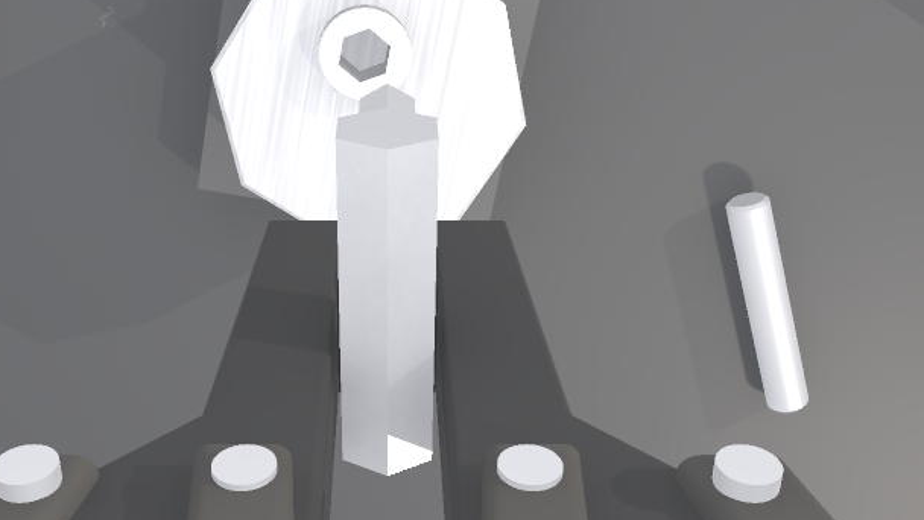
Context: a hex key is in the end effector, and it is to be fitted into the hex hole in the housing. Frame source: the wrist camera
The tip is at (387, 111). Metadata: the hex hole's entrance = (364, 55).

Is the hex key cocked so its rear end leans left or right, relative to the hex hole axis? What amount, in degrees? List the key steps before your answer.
Tip at (387, 111)
50 mm back along its center line: (387, 267)
If it were straight, that would be at (397, 215)
The difference has a component of 10.0 px left
At about 9.06 px/mm, that's 10.0 / 9.06 = 1.1 mm
Its rear end leans asin(1.1 / 50) = 1° that way, so its tip points right
Answer: left, 1°
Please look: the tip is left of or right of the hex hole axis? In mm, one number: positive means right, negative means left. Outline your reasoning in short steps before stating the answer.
Tip at (387, 111), hex hole at (364, 55)
Gap along the axis ≈ 42.8 mm
Pushed straight in, it lands at (382, 59)
Its miss has a component of 17.4 px right
Scale that way ≈ 5.38 px/mm
Offset = 17.4 / 5.38 = 3.2 mm
Answer: 3.2
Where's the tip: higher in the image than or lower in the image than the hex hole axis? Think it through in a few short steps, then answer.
Tip at (387, 111), hex hole at (364, 55)
Gap along the axis ≈ 42.8 mm
Pushed straight in, it lands at (382, 59)
Its miss has a component of 3.9 px down in the image
Scale that way ≈ 5.37 px/mm
Offset = 3.9 / 5.37 = 0.7 mm
Answer: lower
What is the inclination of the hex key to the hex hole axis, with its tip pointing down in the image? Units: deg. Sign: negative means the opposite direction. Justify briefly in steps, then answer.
Tip at (387, 111)
50 mm back along its center line: (387, 267)
If it were straight, that would be at (397, 215)
The difference has a component of 53.1 px down in the image
At about 8.54 px/mm, that's 53.1 / 8.54 = 6.2 mm
Its rear end leans asin(6.2 / 50) = 7° that way, so its tip points up in the image
Answer: -7
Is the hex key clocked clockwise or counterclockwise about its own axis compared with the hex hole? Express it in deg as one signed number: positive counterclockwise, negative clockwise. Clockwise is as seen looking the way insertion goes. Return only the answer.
11
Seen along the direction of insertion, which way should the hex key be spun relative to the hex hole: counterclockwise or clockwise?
It should be spun clockwise.
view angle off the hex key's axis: 20°
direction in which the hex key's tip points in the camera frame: [0.00, -0.45, 0.89]
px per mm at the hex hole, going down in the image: 5.4
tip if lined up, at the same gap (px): (365, 107)
